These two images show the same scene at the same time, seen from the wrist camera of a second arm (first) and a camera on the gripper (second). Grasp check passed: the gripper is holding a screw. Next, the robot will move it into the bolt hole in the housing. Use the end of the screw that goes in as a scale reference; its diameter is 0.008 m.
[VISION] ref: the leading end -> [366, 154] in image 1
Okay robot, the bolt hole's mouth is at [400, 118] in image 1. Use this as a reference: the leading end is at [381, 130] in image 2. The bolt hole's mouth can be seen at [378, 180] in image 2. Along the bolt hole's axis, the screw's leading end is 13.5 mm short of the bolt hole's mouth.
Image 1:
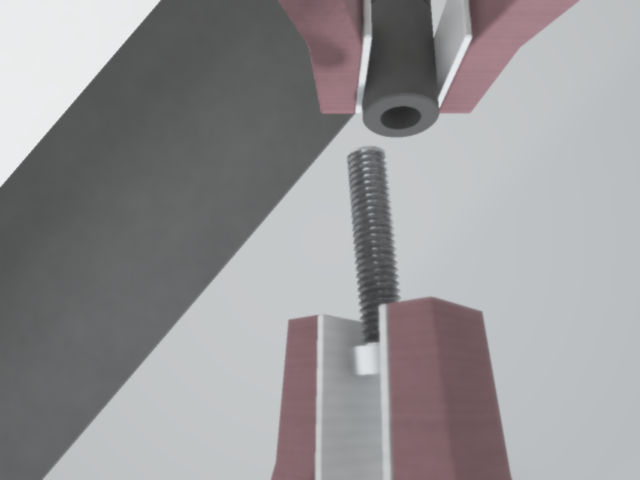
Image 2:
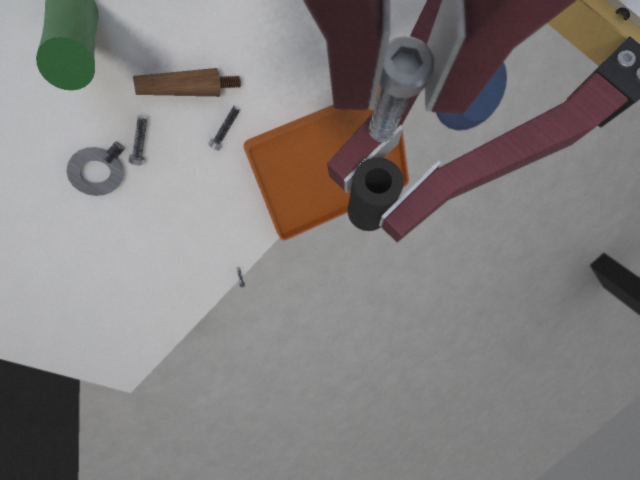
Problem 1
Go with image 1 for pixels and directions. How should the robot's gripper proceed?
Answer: Swing the screw's tail end 4 degrees to the left and 4 degrees nearer to the camera, pivoting on its leading end. Shift the screw 7.3 mm to the right and 8.7 mm further from the camera. Then push it straight in.

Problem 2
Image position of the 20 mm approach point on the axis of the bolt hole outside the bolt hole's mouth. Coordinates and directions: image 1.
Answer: [404, 201]

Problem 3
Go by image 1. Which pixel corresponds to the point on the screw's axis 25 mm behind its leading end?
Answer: [377, 280]

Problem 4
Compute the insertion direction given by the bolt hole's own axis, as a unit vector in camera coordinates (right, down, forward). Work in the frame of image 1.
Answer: [0.01, -0.94, 0.33]

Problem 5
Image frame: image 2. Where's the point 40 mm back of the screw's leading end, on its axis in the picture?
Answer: [405, 65]

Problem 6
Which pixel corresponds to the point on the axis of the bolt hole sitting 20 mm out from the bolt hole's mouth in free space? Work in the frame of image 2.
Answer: [386, 156]

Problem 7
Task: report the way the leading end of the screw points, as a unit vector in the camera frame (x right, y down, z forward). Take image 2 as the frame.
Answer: [-0.02, 0.13, 0.99]

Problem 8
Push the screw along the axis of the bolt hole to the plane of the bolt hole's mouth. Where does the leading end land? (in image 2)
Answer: [376, 148]

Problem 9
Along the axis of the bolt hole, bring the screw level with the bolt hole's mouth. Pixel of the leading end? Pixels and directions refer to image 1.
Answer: [365, 96]

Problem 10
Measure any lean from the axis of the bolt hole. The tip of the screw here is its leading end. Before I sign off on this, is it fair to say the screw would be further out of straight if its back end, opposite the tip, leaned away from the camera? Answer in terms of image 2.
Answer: No
